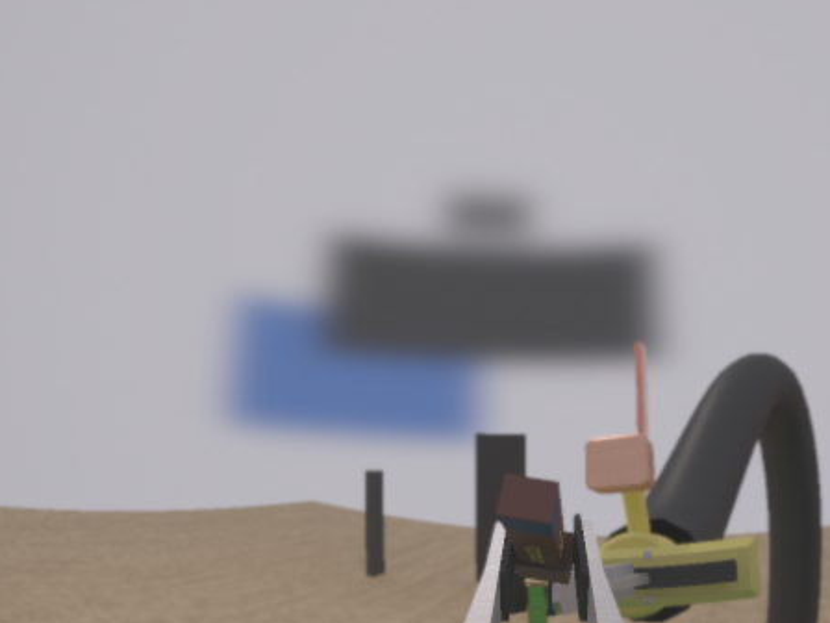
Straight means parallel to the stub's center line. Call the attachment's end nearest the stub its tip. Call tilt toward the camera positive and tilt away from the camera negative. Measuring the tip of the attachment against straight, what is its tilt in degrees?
-22°

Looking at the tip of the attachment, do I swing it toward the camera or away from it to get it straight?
Toward

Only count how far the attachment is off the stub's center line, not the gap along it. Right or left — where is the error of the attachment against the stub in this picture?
Right

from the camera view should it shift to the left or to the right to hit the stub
to the left

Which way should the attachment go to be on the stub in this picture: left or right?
left

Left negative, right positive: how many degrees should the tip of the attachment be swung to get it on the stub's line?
-4°

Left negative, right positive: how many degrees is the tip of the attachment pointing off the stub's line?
4°

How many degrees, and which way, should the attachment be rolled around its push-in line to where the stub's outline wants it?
11° counterclockwise.

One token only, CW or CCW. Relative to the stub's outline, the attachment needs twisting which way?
CCW

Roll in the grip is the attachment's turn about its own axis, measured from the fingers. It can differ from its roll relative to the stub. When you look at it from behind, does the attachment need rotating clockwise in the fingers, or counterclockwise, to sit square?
counterclockwise

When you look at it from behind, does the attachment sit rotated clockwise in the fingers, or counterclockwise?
clockwise
